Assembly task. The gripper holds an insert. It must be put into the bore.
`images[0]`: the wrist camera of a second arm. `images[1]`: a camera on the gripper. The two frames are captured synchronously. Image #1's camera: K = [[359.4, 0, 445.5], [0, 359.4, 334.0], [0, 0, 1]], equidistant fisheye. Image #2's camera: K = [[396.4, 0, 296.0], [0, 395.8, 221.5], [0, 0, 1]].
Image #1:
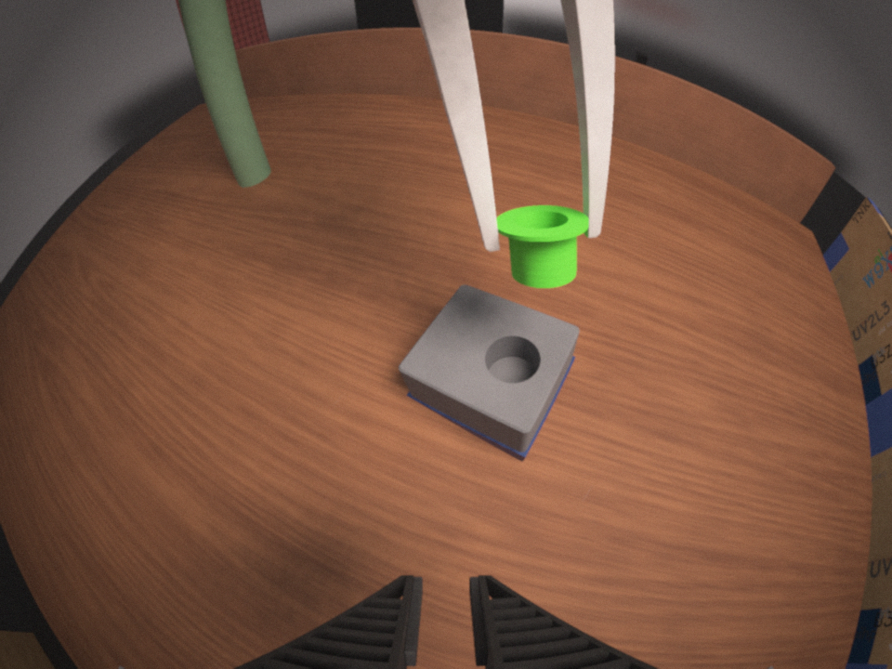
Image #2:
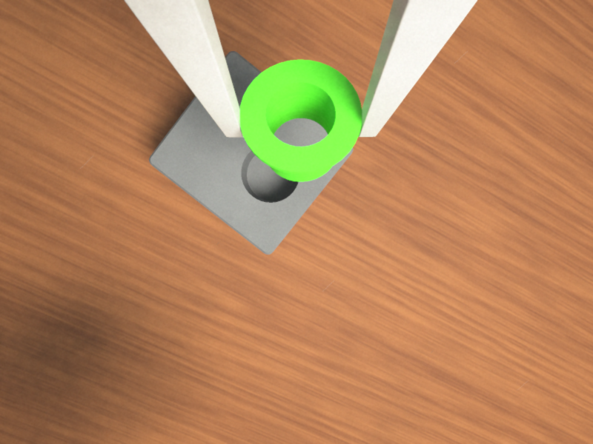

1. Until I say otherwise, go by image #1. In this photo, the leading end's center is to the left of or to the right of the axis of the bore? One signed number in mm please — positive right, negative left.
13

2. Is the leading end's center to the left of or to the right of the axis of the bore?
Right

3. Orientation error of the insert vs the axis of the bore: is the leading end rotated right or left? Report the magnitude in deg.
5° right

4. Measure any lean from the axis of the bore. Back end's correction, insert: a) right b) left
a

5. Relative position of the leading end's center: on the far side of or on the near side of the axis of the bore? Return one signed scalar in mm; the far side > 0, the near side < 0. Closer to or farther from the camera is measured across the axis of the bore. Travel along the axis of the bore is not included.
13

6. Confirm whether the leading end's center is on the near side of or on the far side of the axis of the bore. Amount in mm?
13 mm to the far side

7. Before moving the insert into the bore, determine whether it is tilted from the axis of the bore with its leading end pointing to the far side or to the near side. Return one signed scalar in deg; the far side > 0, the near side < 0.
-16

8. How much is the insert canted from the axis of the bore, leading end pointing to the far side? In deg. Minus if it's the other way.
-16
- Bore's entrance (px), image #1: (512, 358)
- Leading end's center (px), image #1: (543, 271)
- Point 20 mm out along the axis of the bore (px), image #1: (513, 338)
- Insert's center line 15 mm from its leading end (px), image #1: (542, 242)
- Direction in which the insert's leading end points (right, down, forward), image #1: [0.16, 0.79, 0.59]
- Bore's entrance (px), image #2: (270, 173)
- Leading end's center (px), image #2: (300, 145)
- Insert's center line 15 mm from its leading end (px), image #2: (300, 128)
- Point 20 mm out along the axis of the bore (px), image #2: (267, 171)
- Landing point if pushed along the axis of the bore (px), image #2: (300, 157)
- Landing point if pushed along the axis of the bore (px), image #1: (536, 341)
